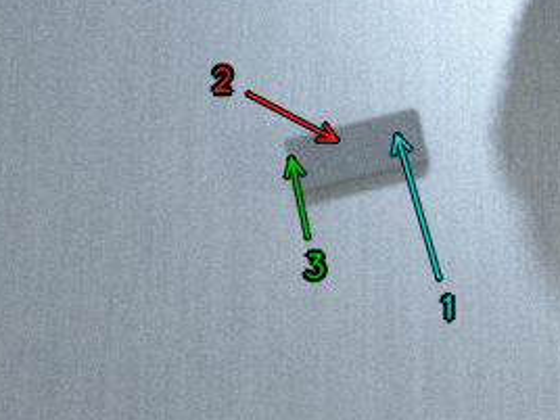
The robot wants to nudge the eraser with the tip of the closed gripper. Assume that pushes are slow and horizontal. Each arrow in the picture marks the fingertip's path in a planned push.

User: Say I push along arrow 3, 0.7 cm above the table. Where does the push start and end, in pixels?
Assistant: From (307, 237) to (291, 159)

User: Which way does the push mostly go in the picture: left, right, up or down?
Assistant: up

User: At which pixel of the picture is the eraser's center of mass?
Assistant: (358, 151)

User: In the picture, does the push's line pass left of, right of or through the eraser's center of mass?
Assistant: Left of it

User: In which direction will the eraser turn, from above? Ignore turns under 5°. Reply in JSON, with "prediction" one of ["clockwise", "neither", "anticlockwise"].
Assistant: {"prediction": "clockwise"}
